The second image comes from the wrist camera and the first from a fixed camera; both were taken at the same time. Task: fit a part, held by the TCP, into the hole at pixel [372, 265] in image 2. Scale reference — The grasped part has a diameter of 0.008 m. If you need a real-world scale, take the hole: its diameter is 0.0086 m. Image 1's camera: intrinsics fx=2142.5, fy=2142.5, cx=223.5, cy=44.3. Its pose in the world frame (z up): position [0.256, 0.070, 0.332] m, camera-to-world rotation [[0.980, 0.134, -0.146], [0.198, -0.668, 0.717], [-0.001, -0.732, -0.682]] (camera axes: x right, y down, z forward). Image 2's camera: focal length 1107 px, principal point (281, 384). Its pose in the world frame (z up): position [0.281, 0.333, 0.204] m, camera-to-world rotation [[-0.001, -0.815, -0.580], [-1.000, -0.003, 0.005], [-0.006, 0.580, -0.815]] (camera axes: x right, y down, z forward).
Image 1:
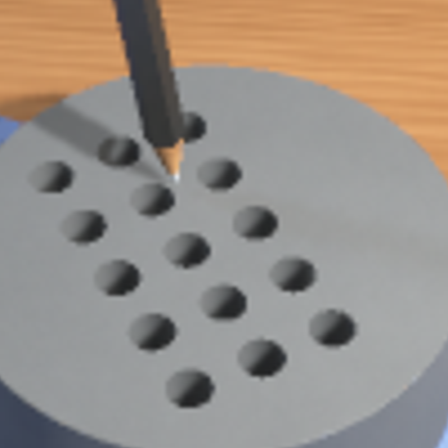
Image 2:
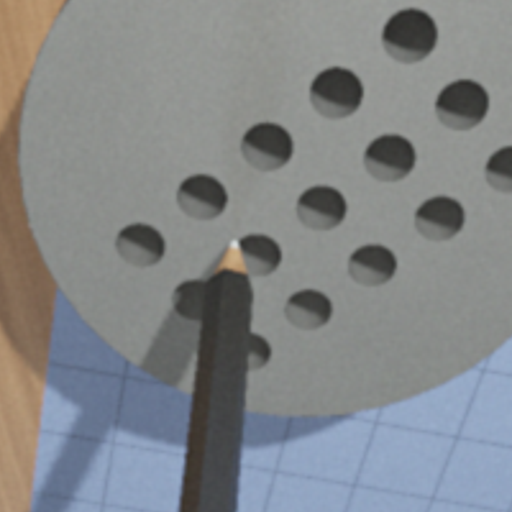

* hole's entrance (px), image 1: (117, 278)
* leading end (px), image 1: (175, 181)
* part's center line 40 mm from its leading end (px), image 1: (140, 20)
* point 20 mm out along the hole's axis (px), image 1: (113, 203)
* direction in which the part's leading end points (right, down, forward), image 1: [0.14, 0.76, 0.64]
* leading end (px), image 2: (234, 241)
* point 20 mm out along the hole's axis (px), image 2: (379, 327)
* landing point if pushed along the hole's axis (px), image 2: (234, 236)
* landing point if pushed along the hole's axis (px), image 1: (175, 188)
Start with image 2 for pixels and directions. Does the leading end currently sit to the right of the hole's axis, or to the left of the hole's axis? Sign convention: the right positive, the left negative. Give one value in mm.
-24
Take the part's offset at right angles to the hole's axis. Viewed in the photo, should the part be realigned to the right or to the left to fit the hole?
Right
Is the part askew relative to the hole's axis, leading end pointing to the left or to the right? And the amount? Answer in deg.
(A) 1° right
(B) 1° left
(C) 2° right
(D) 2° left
C
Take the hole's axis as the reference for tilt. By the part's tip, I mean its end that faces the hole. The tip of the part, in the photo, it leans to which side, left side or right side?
right
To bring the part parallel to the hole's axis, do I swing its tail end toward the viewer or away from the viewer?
toward
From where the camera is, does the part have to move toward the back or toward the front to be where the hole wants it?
back
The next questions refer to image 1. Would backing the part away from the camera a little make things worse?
Yes
